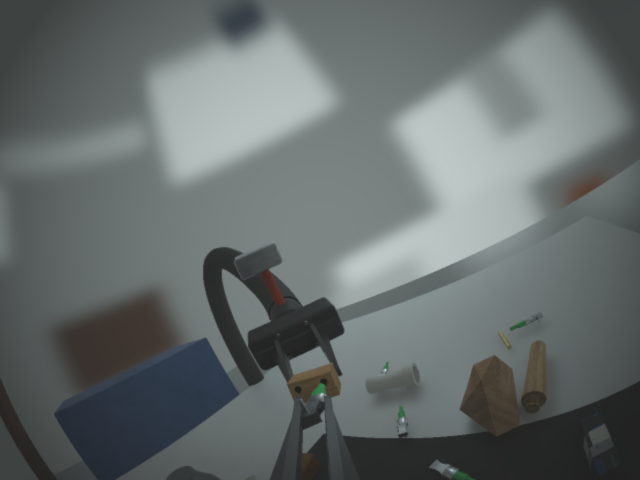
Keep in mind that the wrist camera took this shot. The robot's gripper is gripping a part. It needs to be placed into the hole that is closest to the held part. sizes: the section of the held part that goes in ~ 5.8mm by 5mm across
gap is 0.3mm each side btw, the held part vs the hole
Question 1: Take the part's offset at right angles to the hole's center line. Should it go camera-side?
No.
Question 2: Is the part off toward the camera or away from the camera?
toward the camera
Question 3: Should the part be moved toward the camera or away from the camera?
away from the camera
